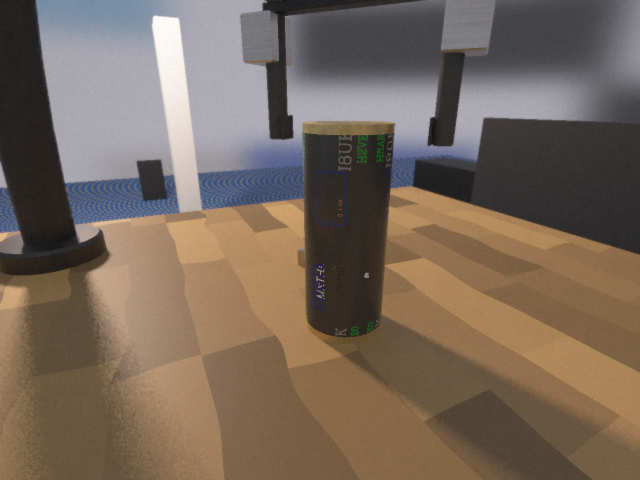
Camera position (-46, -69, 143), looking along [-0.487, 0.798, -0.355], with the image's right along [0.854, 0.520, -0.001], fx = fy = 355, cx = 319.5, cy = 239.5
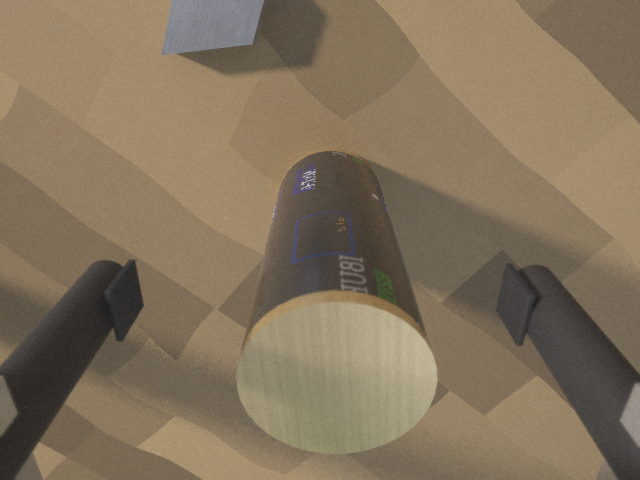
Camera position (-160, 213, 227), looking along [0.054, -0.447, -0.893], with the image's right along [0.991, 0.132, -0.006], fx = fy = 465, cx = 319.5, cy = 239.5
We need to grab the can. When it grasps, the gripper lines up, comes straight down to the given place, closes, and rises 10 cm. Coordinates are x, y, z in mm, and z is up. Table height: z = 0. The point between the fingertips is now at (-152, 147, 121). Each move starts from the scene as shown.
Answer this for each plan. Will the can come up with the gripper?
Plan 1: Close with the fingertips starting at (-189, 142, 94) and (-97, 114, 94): Yes.
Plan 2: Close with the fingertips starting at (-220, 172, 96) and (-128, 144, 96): No.
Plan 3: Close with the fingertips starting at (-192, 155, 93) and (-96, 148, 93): No.
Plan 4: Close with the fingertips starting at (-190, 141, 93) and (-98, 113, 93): Yes.
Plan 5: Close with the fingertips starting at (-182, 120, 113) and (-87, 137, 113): Yes.
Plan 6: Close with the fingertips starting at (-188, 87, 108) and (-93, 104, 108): No.
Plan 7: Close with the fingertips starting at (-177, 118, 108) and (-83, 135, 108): Yes.
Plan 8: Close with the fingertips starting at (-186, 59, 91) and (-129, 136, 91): No.
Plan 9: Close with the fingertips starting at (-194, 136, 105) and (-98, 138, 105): Yes.
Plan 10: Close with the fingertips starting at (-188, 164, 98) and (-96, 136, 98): No.
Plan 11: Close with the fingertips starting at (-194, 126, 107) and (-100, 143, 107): Yes.
